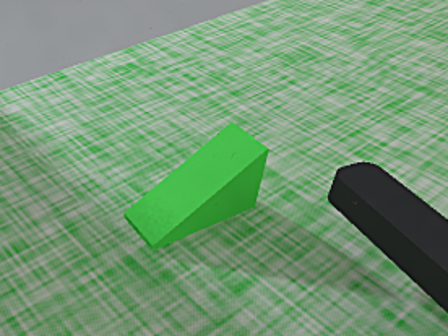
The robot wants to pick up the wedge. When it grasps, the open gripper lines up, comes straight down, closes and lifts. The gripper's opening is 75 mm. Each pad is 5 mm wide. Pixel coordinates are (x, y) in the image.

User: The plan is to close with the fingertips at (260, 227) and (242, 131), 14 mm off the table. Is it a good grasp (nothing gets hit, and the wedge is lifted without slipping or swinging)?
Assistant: No.
